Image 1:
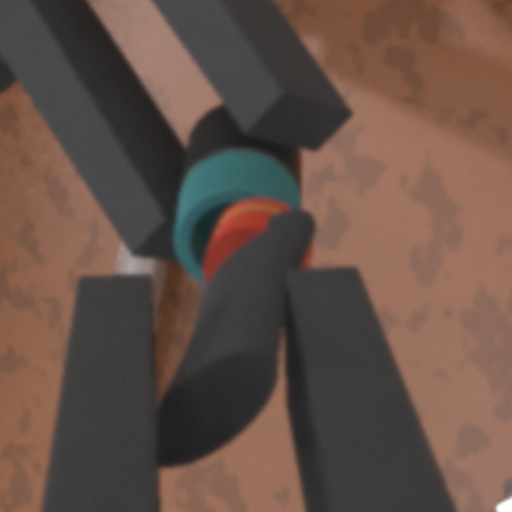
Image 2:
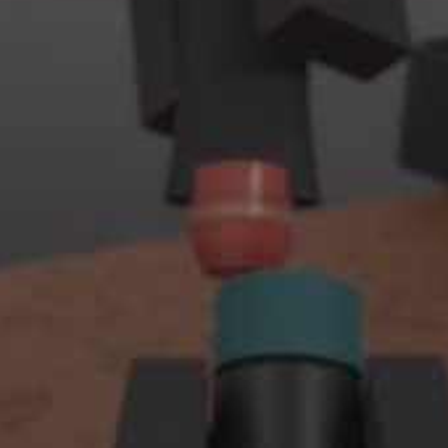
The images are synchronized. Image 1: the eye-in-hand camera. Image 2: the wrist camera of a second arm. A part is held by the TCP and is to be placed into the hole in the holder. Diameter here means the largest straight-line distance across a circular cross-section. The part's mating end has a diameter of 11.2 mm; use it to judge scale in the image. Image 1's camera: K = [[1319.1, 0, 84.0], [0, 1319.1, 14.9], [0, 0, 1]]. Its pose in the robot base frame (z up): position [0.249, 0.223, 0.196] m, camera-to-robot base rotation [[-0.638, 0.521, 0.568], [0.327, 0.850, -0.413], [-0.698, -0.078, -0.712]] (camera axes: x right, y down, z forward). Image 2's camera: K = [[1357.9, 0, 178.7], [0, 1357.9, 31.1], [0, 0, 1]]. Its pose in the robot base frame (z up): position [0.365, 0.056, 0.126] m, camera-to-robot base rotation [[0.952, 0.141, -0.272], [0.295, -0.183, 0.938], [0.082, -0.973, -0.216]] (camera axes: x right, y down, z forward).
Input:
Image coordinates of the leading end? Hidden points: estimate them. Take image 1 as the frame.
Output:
(268, 231)
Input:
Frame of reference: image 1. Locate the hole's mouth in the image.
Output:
(238, 244)
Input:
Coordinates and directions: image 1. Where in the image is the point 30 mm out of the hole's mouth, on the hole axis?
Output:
(228, 410)
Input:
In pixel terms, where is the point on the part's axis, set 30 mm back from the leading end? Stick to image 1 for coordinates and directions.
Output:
(222, 368)
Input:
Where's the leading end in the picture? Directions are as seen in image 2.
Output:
(240, 273)
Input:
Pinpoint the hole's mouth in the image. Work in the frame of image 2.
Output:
(287, 295)
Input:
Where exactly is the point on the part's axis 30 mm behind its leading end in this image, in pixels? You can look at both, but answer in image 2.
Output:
(245, 13)
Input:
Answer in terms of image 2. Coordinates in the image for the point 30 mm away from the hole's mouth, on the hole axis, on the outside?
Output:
(287, 50)
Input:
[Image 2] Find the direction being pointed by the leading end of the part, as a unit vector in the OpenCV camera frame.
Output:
[-0.04, 0.93, -0.38]
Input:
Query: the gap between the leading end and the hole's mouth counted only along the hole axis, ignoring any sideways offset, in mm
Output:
2.5 mm
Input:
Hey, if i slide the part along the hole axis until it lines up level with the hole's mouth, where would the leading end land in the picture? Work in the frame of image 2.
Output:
(239, 296)
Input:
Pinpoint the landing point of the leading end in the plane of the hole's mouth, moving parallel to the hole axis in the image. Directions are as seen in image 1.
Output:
(268, 219)
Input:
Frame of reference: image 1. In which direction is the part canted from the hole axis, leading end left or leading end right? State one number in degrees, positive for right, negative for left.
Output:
8
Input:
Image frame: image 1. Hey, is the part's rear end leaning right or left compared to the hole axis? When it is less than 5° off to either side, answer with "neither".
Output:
left
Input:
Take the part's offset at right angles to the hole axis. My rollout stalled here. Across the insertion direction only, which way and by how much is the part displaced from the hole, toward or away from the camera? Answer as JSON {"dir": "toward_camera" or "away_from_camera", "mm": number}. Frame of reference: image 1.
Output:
{"dir": "toward_camera", "mm": 3.7}
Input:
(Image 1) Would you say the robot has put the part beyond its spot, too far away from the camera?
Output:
No
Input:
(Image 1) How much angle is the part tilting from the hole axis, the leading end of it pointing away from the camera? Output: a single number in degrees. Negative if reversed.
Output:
6
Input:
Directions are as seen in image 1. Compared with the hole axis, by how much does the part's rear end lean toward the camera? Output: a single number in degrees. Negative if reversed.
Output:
6
